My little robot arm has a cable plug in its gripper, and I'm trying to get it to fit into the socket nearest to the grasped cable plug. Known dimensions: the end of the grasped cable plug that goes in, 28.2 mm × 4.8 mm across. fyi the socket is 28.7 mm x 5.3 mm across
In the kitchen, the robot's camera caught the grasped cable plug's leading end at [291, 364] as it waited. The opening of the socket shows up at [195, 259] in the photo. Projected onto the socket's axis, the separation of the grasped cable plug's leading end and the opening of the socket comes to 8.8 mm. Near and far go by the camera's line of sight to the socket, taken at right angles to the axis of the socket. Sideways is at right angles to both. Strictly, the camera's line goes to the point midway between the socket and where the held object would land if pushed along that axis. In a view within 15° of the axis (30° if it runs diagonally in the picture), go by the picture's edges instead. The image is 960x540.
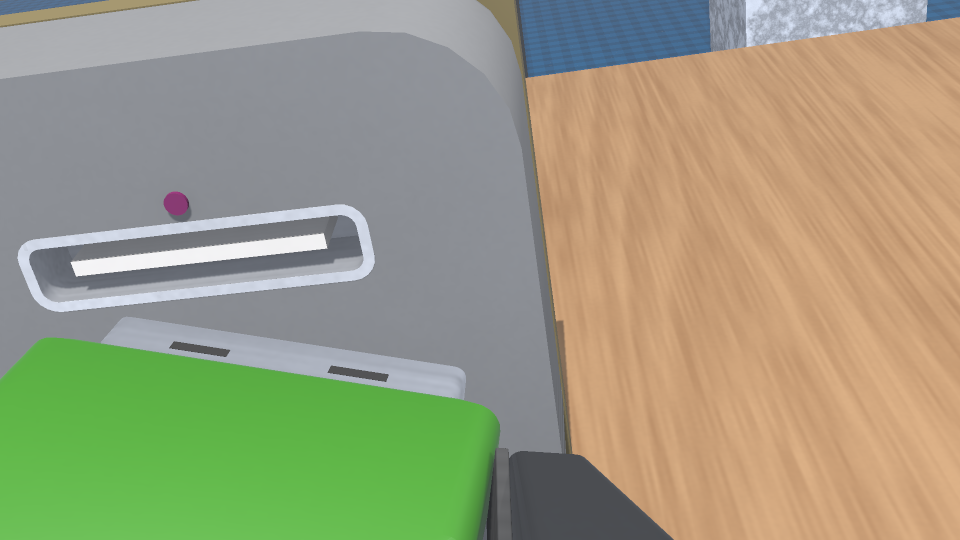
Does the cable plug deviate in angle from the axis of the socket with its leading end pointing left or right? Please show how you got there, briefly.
Leading end at [291, 364]
10 mm back along its center line: [248, 442]
If it were straight, that would be at [263, 445]
The difference has a component of 14.6 px left
At about 14.16 px/mm, that's 14.6 / 14.16 = 1.0 mm
Its tail end leans asin(1.0 / 10) = 6° that way, so its leading end points right
Answer: right

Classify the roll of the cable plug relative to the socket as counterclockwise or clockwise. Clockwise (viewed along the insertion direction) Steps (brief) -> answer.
Across its leading end, its midline runs from [121, 338] to [465, 391]
Matched to the socket, that would run from [129, 371] to [463, 357]
So it's rolled about 13° clockwise
Answer: clockwise

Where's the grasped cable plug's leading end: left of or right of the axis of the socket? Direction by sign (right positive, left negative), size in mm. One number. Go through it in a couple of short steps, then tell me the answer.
Leading end at [291, 364], socket at [195, 259]
Gap along the axis ≈ 8.8 mm
Pushed straight in, it lands at [310, 306]
Its miss has a component of 124.6 px right
Scale that way ≈ 11.83 px/mm
Offset = 124.6 / 11.83 = 10.5 mm
Answer: 10.5

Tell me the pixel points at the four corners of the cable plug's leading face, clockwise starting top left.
[119, 313], [467, 366], [462, 416], [123, 362]

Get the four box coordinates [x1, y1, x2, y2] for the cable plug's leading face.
[119, 313, 467, 416]

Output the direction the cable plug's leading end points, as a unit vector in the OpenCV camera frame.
[0.14, -0.47, 0.87]

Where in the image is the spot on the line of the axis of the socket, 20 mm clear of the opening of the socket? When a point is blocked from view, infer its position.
[114, 401]
